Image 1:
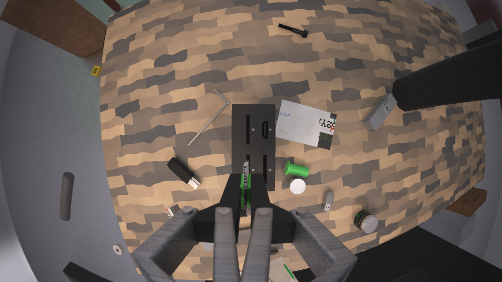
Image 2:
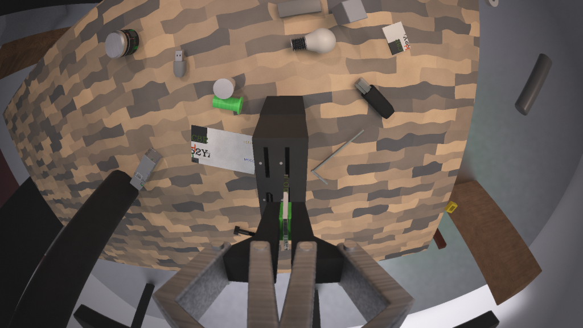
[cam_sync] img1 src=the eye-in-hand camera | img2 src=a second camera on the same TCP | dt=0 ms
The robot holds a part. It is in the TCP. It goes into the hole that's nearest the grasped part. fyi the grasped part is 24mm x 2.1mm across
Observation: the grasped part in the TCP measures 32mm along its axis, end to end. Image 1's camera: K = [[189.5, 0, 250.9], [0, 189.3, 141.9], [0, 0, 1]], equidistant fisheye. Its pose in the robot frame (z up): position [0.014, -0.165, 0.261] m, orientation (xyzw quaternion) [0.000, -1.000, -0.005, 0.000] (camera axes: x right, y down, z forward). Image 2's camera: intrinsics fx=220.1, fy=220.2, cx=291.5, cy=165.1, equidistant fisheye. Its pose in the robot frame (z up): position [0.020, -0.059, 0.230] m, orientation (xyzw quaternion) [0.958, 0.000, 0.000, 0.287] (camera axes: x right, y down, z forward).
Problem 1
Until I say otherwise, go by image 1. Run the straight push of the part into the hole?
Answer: Yes. It's lined up and straight, so guide it straight in.

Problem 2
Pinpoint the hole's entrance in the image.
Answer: (248, 169)

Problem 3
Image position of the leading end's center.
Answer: (247, 176)

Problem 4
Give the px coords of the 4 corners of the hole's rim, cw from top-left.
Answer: (246, 155), (249, 155), (249, 184), (246, 184)

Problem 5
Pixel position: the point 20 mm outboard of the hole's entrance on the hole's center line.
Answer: (247, 174)

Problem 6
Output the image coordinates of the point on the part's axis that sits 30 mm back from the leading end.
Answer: (245, 187)

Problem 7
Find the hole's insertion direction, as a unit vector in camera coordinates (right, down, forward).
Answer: [0.00, -0.01, 1.00]

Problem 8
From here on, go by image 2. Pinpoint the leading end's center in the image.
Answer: (286, 191)

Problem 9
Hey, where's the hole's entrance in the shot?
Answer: (287, 163)

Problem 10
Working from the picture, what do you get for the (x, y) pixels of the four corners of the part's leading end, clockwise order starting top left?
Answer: (284, 174), (288, 174), (288, 206), (285, 206)

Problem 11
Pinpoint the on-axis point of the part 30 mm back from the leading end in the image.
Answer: (285, 232)

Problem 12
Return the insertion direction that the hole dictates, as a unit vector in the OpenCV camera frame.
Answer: [0.00, -0.55, 0.84]

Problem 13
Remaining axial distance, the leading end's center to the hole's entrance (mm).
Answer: 30 mm

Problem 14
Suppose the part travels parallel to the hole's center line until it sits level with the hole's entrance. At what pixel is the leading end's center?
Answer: (287, 162)

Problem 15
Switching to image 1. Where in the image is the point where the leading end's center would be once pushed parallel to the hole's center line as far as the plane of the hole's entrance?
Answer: (248, 170)

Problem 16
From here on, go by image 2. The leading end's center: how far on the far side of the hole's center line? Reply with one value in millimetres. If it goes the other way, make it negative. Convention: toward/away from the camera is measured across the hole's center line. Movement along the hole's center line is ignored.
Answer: 0
